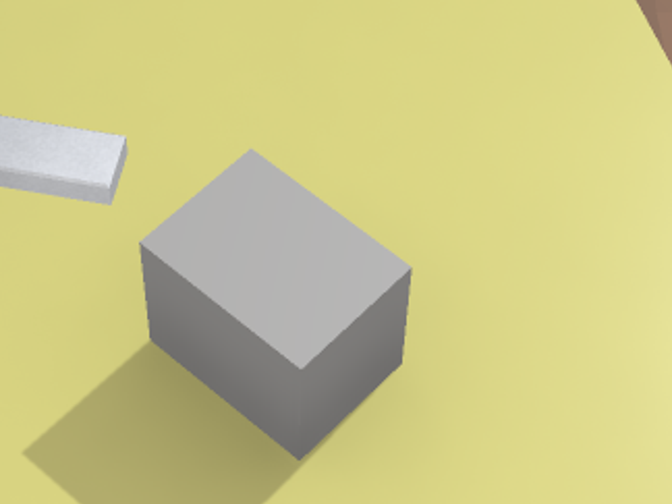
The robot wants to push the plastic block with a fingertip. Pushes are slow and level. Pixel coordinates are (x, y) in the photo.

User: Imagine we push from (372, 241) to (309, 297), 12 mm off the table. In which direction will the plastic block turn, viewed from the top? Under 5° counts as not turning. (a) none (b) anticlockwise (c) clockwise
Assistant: a
